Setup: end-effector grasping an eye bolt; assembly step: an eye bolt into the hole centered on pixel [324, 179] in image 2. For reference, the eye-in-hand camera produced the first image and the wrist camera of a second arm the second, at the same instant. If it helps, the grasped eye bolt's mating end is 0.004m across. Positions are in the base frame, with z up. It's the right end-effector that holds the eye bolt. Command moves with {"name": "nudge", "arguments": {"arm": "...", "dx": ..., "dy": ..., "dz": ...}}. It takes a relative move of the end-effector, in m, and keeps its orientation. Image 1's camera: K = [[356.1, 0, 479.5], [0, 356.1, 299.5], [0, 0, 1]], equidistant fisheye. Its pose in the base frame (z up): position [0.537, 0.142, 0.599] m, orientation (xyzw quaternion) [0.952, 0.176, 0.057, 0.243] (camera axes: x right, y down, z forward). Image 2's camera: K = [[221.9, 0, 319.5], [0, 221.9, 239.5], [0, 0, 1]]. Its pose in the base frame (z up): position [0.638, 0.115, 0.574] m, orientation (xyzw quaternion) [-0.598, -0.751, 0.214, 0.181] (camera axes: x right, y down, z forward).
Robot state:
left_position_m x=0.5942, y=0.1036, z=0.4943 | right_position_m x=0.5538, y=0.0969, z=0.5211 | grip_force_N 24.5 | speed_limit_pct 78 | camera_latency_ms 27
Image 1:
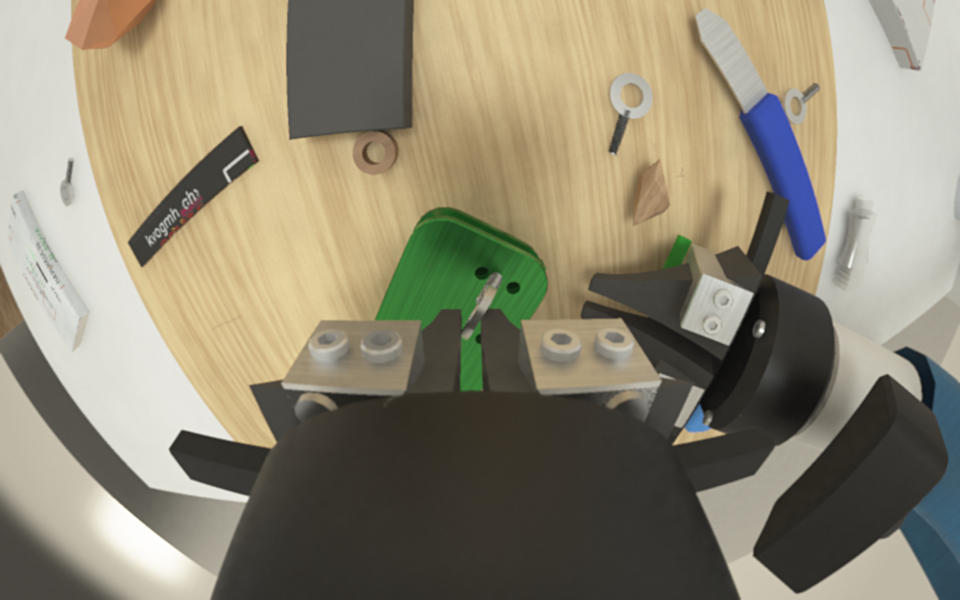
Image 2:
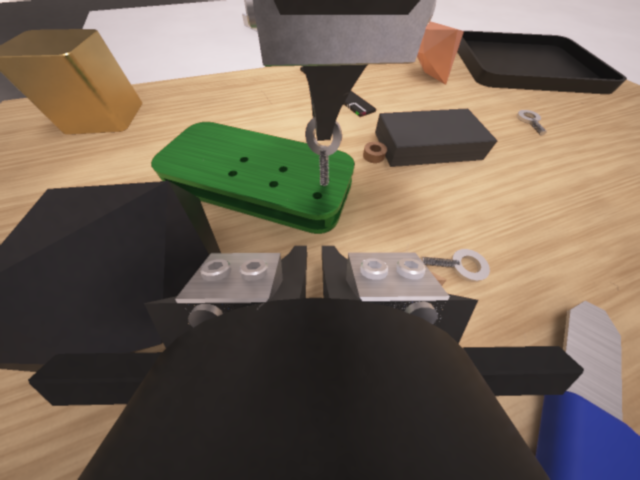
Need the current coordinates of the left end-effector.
x=0.5942, y=0.1036, z=0.4943
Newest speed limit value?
78%
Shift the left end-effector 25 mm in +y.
{"name": "nudge", "arguments": {"arm": "left", "dx": 0.0000, "dy": 0.0250, "dz": 0.0000}}
